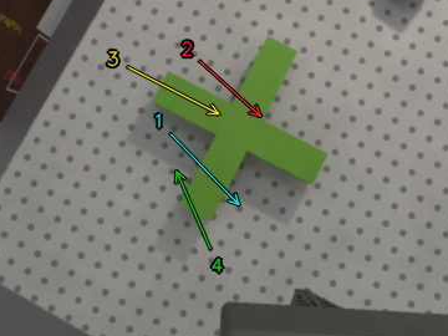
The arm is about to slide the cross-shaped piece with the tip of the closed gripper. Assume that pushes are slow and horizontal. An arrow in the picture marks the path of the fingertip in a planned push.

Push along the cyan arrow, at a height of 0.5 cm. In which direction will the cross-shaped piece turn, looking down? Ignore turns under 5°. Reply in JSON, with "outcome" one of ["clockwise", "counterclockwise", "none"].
{"outcome": "counterclockwise"}
